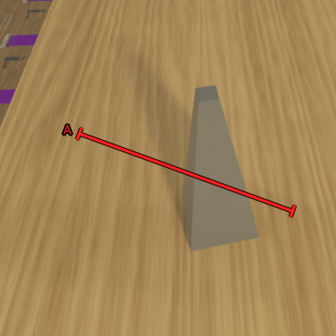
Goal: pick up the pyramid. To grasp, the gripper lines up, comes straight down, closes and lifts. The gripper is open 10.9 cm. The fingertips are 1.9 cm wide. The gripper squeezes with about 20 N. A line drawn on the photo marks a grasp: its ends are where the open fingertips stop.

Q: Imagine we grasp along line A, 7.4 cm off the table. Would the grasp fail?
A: Yes.
